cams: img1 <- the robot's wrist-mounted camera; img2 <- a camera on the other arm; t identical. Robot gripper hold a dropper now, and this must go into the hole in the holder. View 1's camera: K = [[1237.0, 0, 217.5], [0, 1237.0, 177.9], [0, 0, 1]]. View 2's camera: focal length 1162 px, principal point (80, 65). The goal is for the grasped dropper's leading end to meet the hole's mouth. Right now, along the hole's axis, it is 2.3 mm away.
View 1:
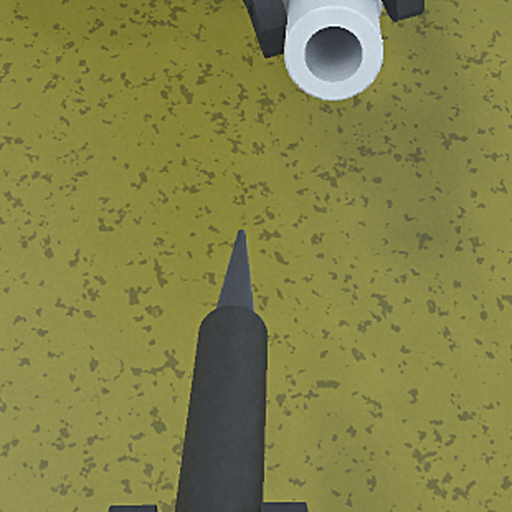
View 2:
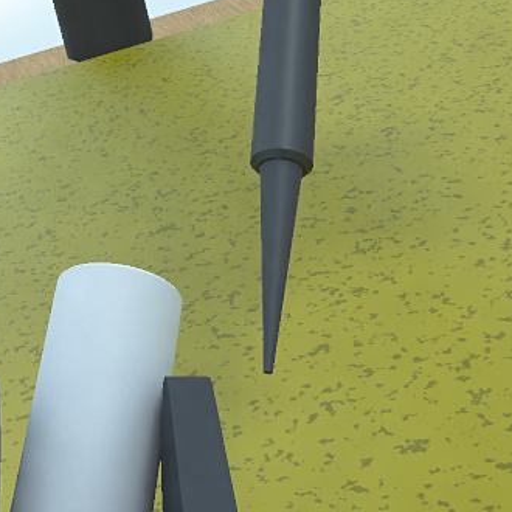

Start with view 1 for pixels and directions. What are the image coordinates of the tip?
(241, 232)
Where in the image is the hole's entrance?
(333, 54)
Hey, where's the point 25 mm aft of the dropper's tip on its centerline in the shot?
(235, 305)
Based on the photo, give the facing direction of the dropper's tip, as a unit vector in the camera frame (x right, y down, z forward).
[0.05, -0.39, 0.92]
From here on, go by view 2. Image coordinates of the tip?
(268, 372)
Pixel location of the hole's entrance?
(120, 289)
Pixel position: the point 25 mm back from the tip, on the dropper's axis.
(278, 214)
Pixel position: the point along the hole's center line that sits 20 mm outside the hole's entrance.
(144, 150)
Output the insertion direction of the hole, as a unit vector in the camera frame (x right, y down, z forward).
[-0.18, 0.82, -0.55]
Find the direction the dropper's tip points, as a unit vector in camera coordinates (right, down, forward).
[-0.15, 0.82, -0.56]
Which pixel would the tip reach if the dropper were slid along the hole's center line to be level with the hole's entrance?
(266, 388)
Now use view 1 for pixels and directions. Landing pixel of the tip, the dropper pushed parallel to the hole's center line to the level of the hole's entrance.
(242, 227)
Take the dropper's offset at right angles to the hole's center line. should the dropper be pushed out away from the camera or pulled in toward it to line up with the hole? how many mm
pulled in toward the camera, 31 mm
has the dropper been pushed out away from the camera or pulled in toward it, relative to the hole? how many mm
pushed out away from the camera, 31 mm
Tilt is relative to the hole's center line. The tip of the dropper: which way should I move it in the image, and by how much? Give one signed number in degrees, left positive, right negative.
-2°
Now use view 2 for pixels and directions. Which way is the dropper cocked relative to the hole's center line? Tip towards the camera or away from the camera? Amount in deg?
0 deg
